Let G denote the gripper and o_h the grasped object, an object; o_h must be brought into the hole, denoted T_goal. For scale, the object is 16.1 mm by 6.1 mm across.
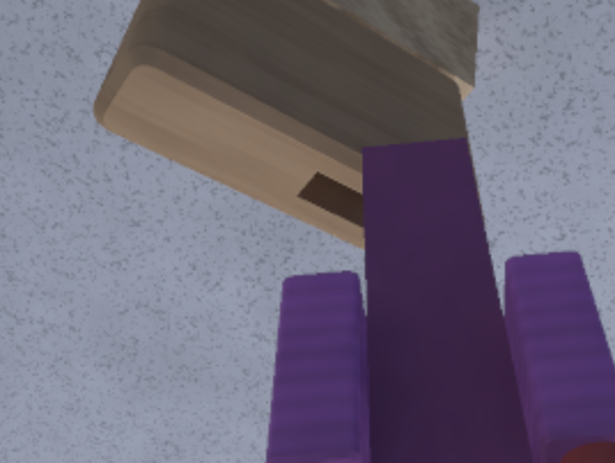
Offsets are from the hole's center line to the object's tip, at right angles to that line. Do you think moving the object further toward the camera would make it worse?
Yes
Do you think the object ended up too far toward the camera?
Yes
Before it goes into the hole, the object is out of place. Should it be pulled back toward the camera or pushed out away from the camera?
Pushed out
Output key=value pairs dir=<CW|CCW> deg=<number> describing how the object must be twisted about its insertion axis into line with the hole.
dir=CW deg=40.5
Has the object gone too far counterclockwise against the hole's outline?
Yes
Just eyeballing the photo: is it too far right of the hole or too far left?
It's too far right.
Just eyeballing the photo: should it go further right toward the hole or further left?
It should go further left.
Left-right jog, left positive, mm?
11.0 mm
